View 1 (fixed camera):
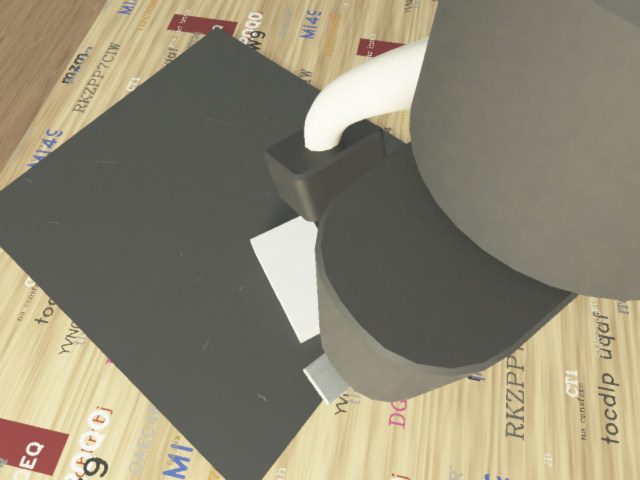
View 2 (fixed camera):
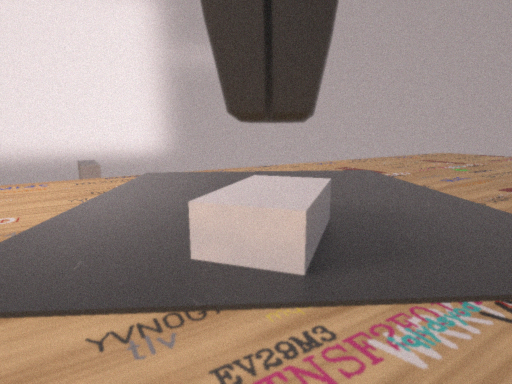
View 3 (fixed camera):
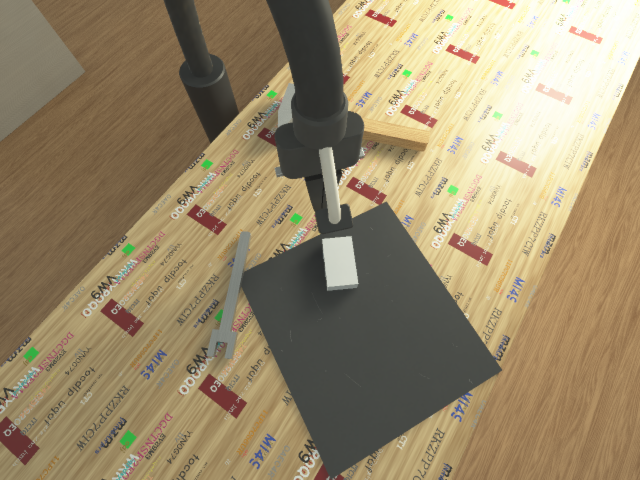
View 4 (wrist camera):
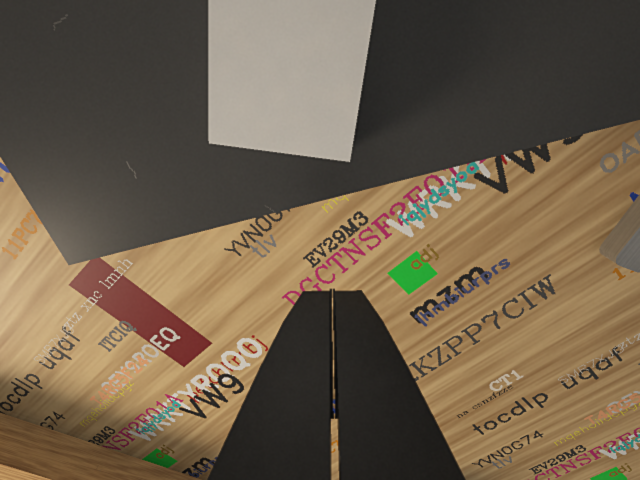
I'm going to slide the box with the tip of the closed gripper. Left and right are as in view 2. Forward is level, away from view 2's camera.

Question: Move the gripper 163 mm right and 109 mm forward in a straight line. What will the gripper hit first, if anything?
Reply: Nothing
